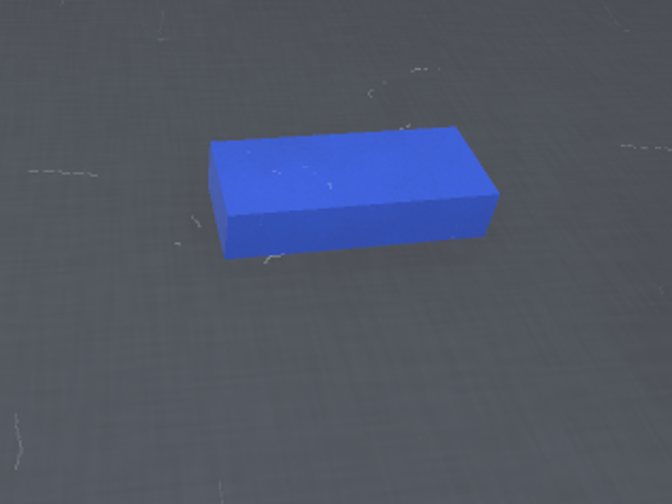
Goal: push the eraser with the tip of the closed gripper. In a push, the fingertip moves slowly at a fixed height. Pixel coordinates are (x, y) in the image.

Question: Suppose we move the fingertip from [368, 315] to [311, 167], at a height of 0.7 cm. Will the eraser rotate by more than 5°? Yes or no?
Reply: Yes
